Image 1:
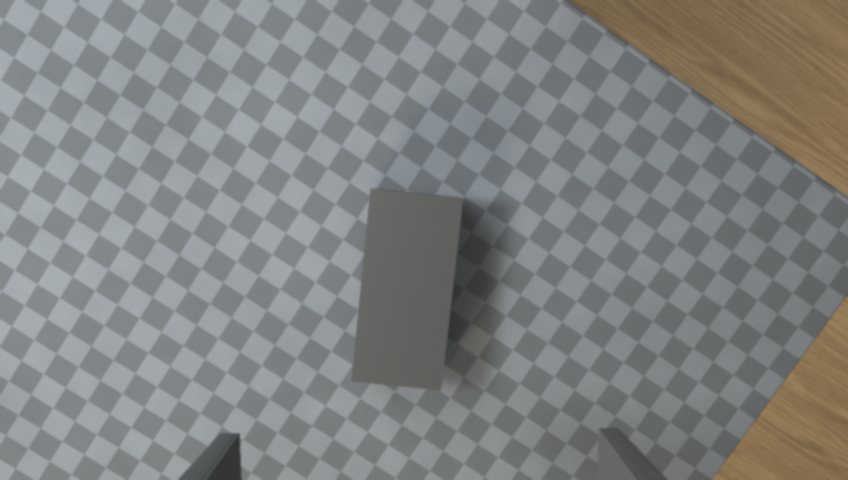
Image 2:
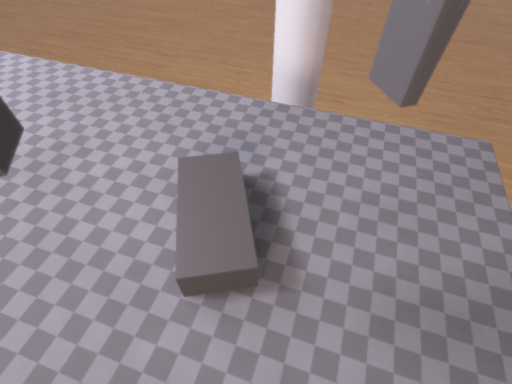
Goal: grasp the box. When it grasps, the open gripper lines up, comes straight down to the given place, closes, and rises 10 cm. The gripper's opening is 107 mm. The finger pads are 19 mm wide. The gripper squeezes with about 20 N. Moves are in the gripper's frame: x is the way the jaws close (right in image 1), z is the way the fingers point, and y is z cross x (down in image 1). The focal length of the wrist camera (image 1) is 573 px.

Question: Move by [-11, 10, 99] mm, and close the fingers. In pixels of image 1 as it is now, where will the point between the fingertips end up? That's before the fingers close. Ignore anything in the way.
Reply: [395, 380]

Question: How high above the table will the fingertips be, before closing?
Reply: 7 mm

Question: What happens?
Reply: It's held firmly, and lifts cleanly.

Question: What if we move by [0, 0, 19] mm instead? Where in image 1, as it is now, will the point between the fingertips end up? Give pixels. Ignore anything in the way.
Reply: [419, 433]
